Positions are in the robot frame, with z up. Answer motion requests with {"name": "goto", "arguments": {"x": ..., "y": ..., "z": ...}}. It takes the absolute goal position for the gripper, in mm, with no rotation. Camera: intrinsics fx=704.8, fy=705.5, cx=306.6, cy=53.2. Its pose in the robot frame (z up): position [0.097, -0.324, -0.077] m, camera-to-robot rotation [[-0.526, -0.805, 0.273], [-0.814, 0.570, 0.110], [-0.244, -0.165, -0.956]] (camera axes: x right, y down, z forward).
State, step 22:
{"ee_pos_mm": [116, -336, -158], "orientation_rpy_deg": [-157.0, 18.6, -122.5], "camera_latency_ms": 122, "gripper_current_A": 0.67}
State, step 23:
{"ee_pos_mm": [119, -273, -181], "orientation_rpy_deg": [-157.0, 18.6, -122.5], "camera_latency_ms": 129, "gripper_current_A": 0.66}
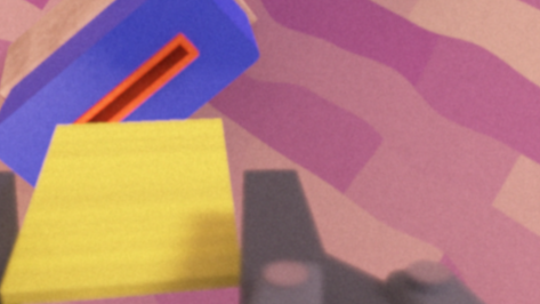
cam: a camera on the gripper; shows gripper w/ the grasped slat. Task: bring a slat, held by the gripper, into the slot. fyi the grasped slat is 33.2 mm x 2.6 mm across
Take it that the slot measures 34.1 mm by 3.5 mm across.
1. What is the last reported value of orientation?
[-157.0, 18.6, -122.5]

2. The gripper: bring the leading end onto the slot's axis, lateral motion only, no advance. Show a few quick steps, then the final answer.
Now at [119, -273, -181]
Move by [0, 4, 0]
x: 119 + 0 = 119
y: -273 + 4 = -269
z: -181 + 0 = -181
Final answer: {"name": "goto", "arguments": {"x": 119, "y": -269, "z": -181}}

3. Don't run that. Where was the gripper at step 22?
[116, -336, -158]

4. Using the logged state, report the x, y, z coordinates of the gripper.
[119, -273, -181]
